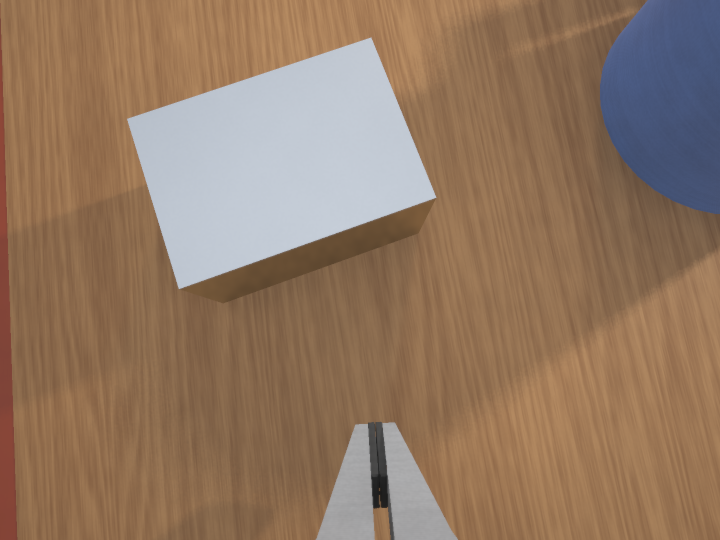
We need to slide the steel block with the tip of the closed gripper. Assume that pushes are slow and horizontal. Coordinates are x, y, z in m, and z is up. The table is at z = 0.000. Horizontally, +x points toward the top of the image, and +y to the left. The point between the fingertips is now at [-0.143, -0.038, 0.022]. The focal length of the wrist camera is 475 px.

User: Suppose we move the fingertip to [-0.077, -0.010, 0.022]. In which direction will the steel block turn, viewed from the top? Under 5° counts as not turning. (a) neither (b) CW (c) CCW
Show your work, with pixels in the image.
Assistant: The push goes from [375, 437] to [277, 202].
In the image, it goes mostly up.
The center of mass is at [290, 182].
The push's line passes left of the center of mass.
Pushing up, left of the center of mass, turns it clockwise.
Answer: b
